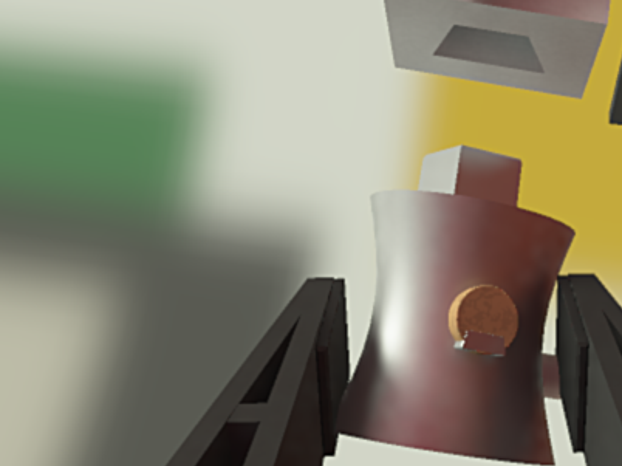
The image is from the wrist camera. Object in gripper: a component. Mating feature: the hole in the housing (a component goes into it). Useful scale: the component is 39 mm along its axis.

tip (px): [481, 159]
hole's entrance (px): [489, 48]
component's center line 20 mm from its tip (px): [462, 298]
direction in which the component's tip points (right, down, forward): [0.15, -0.92, 0.36]
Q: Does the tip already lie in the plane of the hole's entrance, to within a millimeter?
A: no
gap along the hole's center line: 11.2 mm
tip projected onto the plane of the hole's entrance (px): [494, 90]
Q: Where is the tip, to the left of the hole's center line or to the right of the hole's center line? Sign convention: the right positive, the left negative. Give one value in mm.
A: 1.8
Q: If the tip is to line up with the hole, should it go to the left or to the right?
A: left
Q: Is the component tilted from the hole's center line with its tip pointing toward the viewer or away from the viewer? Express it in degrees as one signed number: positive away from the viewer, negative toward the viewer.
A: -3
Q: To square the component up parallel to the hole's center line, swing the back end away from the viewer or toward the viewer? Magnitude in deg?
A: toward, 3°
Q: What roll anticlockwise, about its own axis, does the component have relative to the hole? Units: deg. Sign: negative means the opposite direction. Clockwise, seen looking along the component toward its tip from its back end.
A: -19
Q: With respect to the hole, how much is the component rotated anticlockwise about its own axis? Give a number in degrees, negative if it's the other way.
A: -19
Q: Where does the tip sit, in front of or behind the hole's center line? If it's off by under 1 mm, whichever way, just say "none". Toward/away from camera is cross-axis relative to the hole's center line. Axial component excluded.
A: behind
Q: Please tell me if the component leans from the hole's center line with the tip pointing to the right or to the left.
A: left
